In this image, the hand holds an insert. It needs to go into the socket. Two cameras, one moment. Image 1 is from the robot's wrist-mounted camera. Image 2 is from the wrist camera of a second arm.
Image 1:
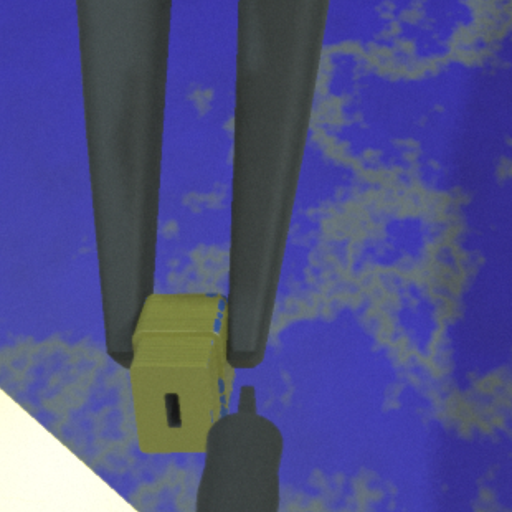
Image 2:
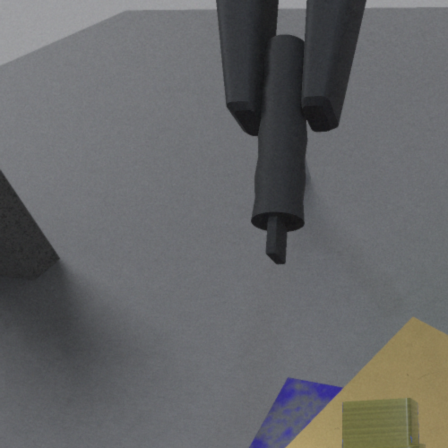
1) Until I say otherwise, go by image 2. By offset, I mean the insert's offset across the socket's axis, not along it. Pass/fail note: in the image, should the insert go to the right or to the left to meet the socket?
To the right

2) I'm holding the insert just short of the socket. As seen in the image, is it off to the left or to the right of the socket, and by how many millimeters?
To the left, 25.1 mm

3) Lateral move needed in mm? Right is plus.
25.1 mm

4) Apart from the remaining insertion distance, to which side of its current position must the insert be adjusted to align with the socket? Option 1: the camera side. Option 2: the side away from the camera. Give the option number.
2

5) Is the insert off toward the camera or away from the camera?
toward the camera

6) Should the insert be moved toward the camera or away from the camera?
away from the camera
